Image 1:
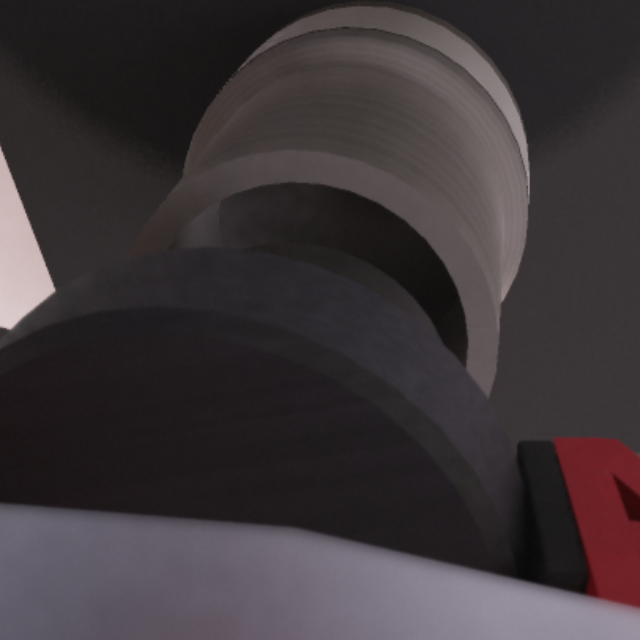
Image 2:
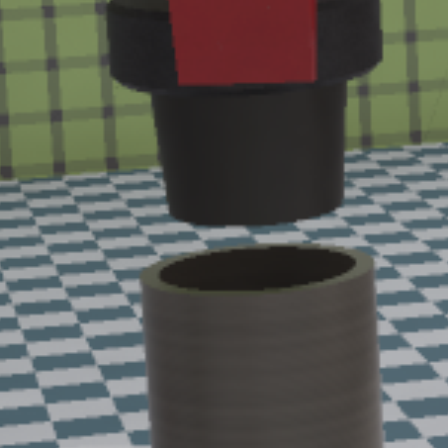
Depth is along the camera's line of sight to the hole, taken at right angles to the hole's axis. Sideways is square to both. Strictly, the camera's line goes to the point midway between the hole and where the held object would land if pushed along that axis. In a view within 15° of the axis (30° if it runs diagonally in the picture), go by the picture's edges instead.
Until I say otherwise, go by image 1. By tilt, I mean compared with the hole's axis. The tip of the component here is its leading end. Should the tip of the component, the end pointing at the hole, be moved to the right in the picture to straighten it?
No

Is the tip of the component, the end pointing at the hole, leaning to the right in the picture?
Yes

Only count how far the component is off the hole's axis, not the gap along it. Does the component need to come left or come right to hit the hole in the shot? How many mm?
Left, 0.9 mm

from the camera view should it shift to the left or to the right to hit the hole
to the left

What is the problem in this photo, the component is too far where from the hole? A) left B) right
B
